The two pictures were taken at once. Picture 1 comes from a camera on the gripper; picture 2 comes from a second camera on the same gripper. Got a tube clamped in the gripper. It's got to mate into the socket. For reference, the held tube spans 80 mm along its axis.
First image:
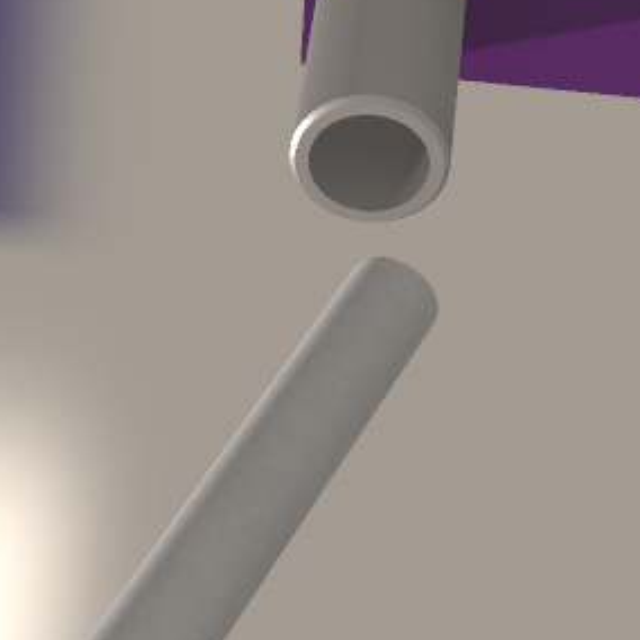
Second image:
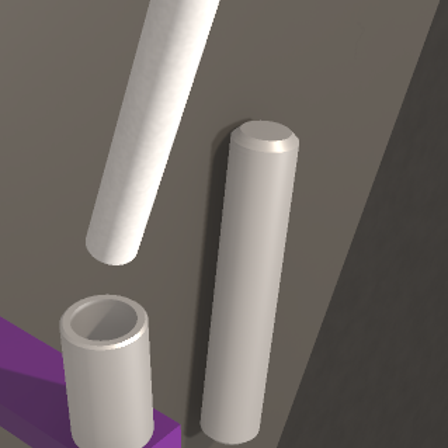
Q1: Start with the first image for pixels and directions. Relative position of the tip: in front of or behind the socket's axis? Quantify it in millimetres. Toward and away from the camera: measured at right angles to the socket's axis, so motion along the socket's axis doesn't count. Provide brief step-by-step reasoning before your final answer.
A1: The first image: tip at (393, 296), socket at (369, 164)
The second image: tip at (111, 244), socket at (103, 319)
Let g be the gap along the axis, d the offset away from the first image's camera, and s the offset to the right in the first image
s ≈ 3.0 mm
In the first image it looks 9.1 mm out along the axis: 0.64 g + 0.77 d - 0.01 s = 9.1
In the second image it looks 1.9 mm across the axis (right is positive): 0.74 d - 0.67 s = 1.9
Solving: g = 7.9 mm, d = 5.3 mm
=> 5.3 mm behind
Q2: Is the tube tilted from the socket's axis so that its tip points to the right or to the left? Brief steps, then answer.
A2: Tip at (393, 296)
30 mm back along its center line: (196, 582)
If it were straight, that would be at (355, 625)
The difference has a component of 164.0 px to the left
At about 15.67 px/mm, that's 164.0 / 15.67 = 10.5 mm
Its tail end leans asin(10.5 / 30) = 20° that way, so its tip points to the right
=> Right
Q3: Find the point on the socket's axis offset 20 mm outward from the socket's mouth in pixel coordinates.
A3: (343, 358)
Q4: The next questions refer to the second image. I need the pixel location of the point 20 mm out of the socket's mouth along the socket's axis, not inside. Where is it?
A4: (93, 192)
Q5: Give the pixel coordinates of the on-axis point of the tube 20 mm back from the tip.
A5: (143, 138)
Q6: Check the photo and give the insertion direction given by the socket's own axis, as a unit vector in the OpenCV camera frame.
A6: [0.00, 0.79, 0.61]
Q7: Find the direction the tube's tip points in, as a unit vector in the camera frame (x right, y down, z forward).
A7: [-0.27, 0.61, 0.75]
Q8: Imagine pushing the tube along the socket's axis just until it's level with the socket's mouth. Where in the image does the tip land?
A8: (115, 293)
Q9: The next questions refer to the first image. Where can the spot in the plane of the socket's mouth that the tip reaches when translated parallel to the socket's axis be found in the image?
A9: (402, 222)
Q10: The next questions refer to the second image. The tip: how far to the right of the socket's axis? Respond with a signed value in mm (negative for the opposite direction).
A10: 1.8
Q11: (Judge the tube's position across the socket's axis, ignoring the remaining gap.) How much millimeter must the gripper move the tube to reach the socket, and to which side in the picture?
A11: 1.8 mm to the left
